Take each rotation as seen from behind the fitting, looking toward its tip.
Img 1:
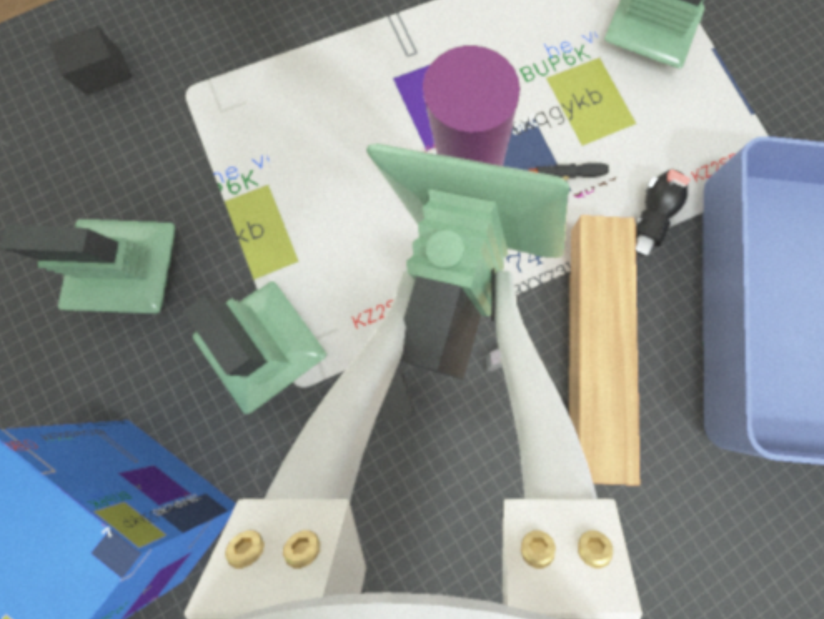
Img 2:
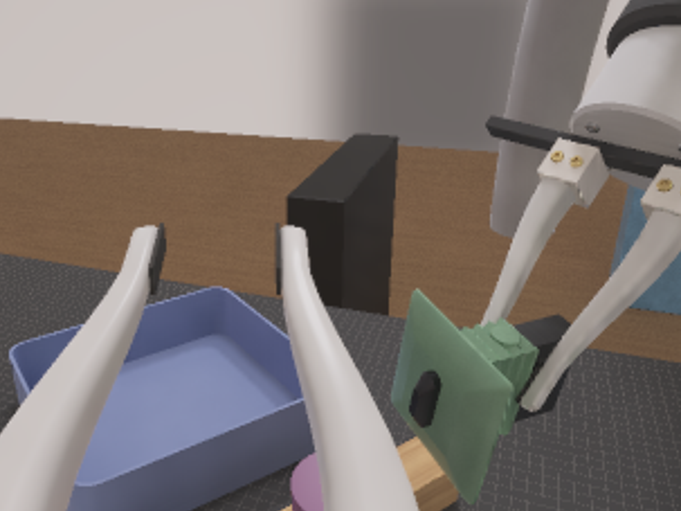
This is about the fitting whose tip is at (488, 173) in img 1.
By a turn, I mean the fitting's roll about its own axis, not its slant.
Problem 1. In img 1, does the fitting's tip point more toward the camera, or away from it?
Away
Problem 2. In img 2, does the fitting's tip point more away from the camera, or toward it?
Toward
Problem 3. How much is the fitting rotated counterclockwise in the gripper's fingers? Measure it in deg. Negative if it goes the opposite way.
7.1
